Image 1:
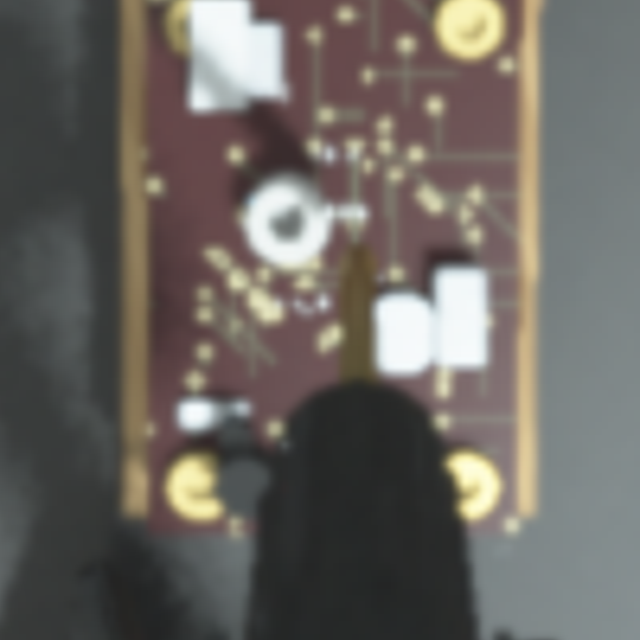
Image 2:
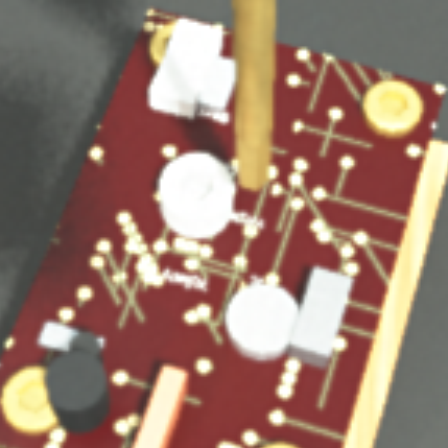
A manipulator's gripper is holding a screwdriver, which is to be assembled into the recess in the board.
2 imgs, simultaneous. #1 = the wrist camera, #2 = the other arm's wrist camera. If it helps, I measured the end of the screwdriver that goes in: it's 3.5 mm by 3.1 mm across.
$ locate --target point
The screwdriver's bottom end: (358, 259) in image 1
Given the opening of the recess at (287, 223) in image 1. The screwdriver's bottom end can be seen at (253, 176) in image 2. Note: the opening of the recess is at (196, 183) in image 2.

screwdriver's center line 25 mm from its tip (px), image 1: (359, 333)
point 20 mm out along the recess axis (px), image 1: (288, 265)
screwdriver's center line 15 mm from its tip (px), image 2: (253, 103)
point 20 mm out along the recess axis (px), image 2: (197, 84)
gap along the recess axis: 9 mm
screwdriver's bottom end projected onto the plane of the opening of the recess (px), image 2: (249, 214)
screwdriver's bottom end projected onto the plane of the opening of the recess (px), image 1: (355, 241)
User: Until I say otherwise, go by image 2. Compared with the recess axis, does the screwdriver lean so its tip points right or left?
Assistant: right
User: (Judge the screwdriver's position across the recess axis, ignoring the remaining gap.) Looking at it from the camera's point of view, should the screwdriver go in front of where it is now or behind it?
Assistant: behind
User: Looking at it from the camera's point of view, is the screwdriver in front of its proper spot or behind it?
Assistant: front
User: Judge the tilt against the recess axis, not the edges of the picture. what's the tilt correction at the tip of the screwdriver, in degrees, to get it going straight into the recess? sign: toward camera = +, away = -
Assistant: +2°
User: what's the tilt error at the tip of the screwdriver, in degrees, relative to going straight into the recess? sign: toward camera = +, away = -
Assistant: -2°
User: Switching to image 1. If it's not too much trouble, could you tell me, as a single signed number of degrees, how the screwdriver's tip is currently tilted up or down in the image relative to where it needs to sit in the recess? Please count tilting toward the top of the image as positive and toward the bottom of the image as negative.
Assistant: +3°
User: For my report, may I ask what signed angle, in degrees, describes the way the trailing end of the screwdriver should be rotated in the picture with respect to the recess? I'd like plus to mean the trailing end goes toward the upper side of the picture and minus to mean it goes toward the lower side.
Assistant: +3°
